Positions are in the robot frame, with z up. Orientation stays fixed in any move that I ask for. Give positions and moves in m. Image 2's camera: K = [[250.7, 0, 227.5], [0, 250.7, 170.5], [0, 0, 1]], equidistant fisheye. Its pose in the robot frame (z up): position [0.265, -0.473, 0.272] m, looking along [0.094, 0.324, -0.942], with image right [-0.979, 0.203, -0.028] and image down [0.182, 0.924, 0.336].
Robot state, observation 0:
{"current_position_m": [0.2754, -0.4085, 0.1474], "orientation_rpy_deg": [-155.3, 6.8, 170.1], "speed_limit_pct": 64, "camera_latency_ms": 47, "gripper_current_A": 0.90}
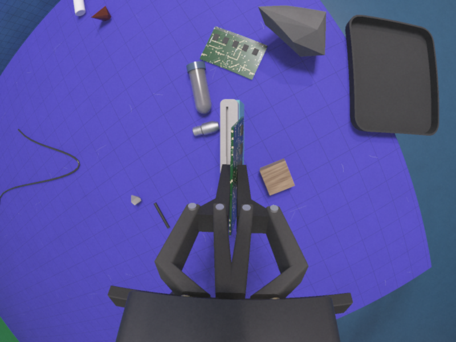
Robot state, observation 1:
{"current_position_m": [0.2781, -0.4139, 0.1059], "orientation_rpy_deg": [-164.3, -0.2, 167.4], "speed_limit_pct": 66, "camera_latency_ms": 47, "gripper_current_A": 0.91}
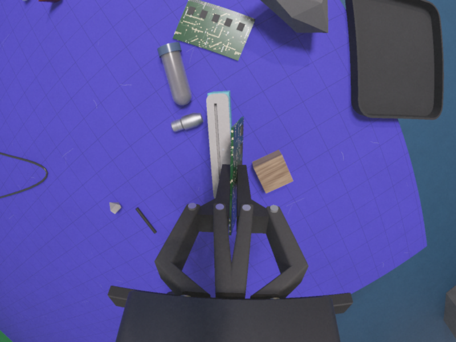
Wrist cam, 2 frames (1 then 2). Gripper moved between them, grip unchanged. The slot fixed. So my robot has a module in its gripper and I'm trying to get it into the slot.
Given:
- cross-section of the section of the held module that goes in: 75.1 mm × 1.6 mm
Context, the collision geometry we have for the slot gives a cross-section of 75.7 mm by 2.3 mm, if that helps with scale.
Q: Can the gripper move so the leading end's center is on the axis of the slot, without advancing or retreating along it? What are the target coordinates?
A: [0.2948, -0.4273, 0.1059]
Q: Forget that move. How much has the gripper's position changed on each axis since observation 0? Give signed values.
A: [0.0027, -0.0054, -0.0415]
